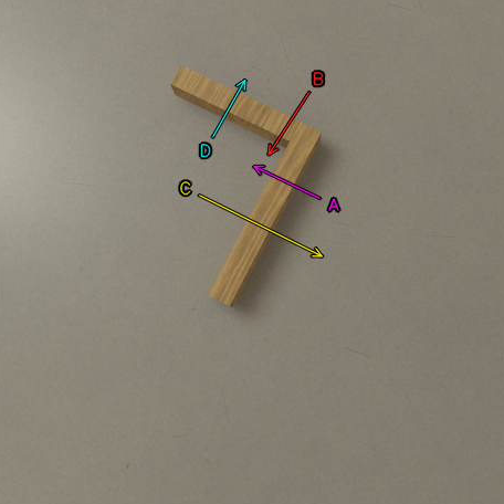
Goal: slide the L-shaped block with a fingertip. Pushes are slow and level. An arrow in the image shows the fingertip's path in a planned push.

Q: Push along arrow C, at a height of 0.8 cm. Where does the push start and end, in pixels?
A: From (199, 195) to (321, 256)

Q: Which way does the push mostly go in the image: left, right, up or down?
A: right

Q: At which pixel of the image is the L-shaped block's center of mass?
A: (253, 169)

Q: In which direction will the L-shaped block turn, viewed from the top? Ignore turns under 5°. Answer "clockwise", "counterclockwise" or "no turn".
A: counterclockwise
